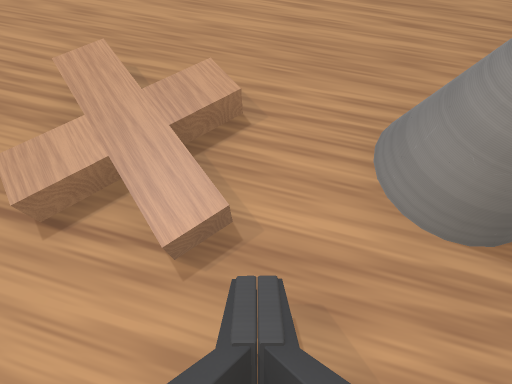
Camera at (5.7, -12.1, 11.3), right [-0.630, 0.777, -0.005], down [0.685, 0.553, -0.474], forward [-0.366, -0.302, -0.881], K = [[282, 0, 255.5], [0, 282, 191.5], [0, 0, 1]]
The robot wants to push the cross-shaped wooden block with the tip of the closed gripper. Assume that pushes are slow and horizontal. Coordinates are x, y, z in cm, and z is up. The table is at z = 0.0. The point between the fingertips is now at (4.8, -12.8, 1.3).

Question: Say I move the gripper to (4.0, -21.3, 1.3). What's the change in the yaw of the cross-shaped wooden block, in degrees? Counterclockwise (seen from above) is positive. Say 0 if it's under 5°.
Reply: -17

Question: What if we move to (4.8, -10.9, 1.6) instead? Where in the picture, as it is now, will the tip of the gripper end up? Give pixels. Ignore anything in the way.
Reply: (306, 344)

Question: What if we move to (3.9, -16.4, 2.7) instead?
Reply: (190, 203)
